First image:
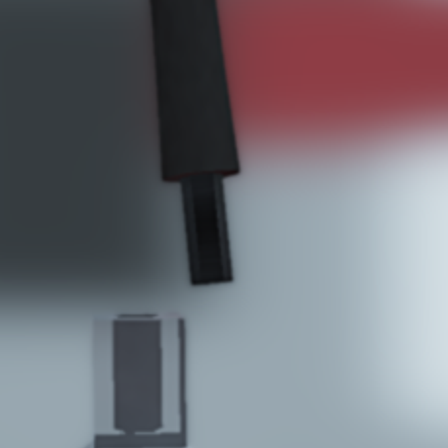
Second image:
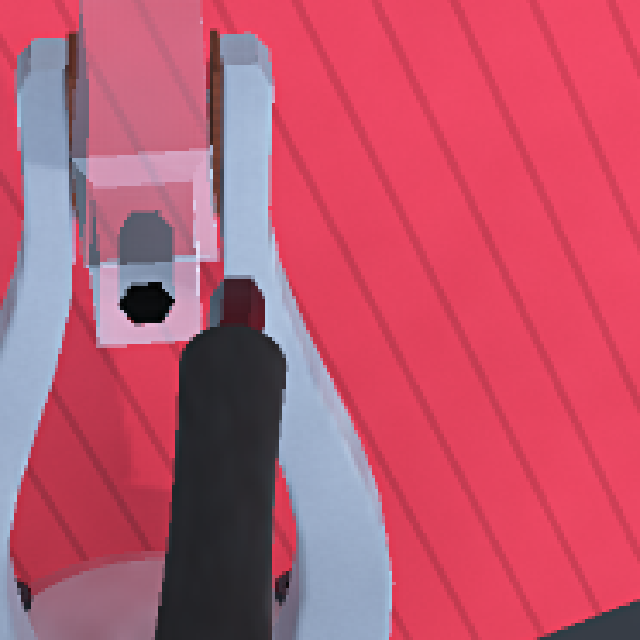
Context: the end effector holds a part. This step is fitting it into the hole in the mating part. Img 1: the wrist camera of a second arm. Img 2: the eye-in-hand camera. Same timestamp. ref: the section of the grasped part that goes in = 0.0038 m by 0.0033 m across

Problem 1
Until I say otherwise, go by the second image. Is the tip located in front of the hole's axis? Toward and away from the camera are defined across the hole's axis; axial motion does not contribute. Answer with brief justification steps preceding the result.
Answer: The second image: tip at (238, 296), hole at (146, 303)
The first image: tip at (212, 285), hole at (136, 315)
Let g be the gap along the axis, d the offset away from the second image's camera, and s the offset to the right in the second image
s ≈ 6.4 mm
In the second image it looks -0.4 mm out along the axis: 0.58 g + 0.81 d - 0.03 s = -0.4
In the first image it looks 2.4 mm out along the axis: 1.0 g - 0.08 d = 2.4
Solving: g = 2.3 mm, d = -1.9 mm
=> Yes
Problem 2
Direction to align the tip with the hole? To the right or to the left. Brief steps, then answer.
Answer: Tip at (238, 296), hole at (146, 303)
Gap along the axis ≈ 2.3 mm
Pushed straight in, it lands at (236, 277)
Its miss has a component of 91.0 px to the right
Scale that way ≈ 14.3 px/mm
Offset = 91.0 / 14.3 = 6.4 mm
=> Left
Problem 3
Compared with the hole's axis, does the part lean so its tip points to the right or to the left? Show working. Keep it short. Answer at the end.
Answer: Tip at (238, 296)
30 mm back along its center line: (218, 565)
If it were straight, that would be at (263, 615)
The difference has a component of 43.0 px to the left
At about 18.22 px/mm, that's 43.0 / 18.22 = 2.4 mm
Its back end leans asin(2.4 / 30) = 5° that way, so its tip points to the right
=> Right
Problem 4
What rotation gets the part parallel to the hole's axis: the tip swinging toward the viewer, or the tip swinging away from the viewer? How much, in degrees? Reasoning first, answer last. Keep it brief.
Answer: If it were straight, the part would be seen about 36° from end-on
It's seen about 29° from end-on
Its back end leans 36 - 29 = 7° toward the viewer, so its tip points away from the viewer
=> Toward, 7°
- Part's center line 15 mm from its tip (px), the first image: (194, 108)
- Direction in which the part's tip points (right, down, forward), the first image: [0.09, 0.99, -0.14]
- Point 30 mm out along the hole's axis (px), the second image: (149, 615)
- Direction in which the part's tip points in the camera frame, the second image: [0.06, -0.34, 0.94]
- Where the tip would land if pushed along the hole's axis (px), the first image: (212, 312)
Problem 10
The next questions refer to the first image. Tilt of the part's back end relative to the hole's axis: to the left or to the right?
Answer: Left
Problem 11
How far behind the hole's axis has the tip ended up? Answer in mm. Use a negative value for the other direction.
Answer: 2.2
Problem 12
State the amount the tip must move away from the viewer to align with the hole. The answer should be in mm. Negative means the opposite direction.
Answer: -2.2
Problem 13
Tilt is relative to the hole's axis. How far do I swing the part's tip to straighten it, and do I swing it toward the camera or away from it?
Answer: 6°, away from the camera
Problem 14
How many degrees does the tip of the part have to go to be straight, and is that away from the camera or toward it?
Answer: 6°, away from the camera
